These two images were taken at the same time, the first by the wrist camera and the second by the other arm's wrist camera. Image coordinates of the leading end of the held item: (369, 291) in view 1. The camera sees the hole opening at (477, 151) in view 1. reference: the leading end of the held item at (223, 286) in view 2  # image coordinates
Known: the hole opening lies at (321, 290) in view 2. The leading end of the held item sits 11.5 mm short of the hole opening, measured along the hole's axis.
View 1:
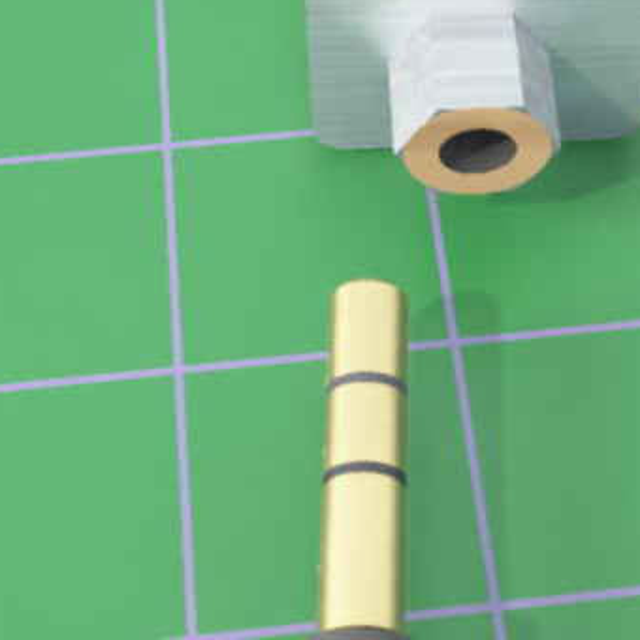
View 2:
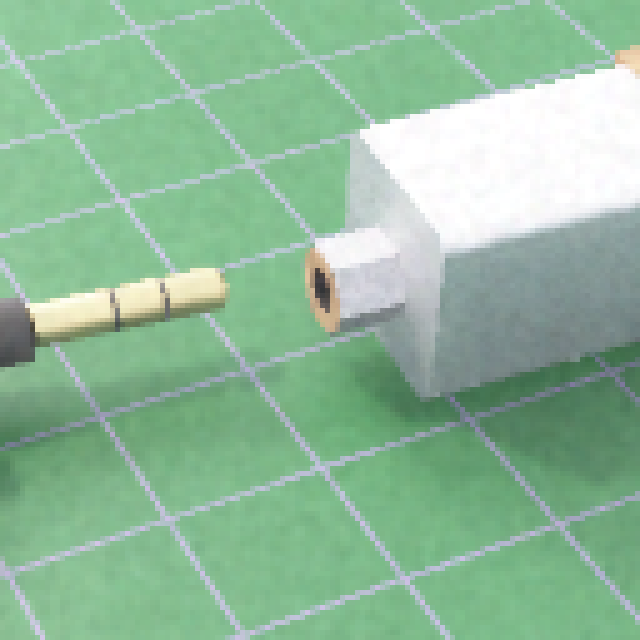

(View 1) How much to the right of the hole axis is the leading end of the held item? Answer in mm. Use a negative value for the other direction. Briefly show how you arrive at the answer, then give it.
Tip at (369, 291), hole at (477, 151)
Gap along the axis ≈ 11.5 mm
Pushed straight in, it lands at (363, 176)
Its miss has a component of 115.4 px left
Scale that way ≈ 11.85 px/mm
Offset = 115.4 / 11.85 = 9.7 mm
Answer: -9.7
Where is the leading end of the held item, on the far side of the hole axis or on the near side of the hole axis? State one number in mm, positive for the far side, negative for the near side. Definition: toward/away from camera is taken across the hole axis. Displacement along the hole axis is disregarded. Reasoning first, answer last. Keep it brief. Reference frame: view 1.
View 1: tip at (369, 291), hole at (477, 151)
View 2: tip at (223, 286), hole at (321, 290)
Let g be the gap along the axis, d the offset away from view 1's camera, and s the offset to the right in view 1
s ≈ -9.7 mm
In view 1 it looks 10.5 mm out along the axis: 0.81 g + 0.58 d + 0.02 s = 10.5
In view 2 it looks -4.1 mm across the axis (down is positive): 0.79 d + 0.61 s = -4.1
Solving: g = 11.6 mm, d = 2.3 mm
Answer: 2.3
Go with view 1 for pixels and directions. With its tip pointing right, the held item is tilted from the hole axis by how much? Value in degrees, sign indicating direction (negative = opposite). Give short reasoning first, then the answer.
Tip at (369, 291)
20 mm back along its center line: (363, 522)
If it were straight, that would be at (380, 522)
The difference has a component of 17.1 px left
At about 13.42 px/mm, that's 17.1 / 13.42 = 1.3 mm
Its rear end leans asin(1.3 / 20) = 4° that way, so its tip points right
Answer: 4
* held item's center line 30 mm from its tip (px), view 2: (25, 328)
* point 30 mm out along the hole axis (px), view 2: (125, 340)
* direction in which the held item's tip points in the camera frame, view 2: [0.96, -0.23, 0.15]
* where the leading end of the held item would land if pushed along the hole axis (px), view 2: (295, 268)
